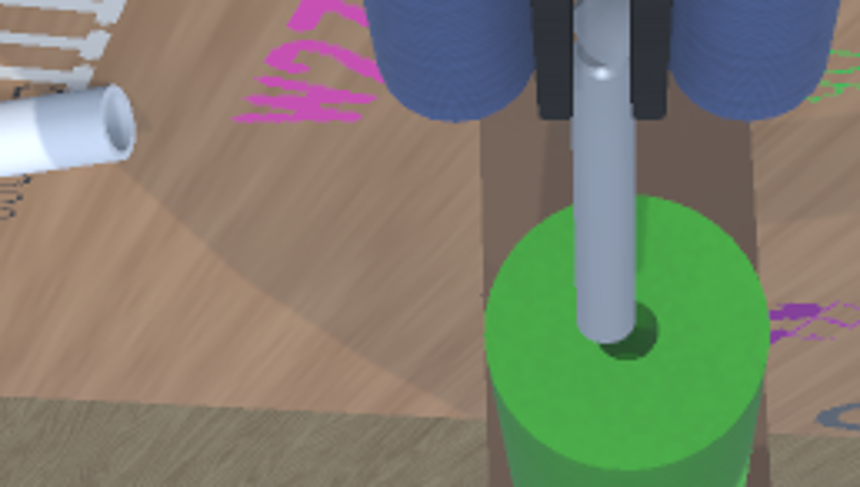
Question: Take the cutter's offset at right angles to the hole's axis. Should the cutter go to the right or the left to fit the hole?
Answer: It should go to the right.
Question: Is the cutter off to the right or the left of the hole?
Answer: It's off to the left.
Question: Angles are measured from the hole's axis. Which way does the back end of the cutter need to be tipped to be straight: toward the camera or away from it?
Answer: The back end needs to be tipped toward the camera.
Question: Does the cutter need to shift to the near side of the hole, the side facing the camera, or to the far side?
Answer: far
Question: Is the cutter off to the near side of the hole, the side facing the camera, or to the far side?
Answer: near
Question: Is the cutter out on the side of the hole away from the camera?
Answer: No
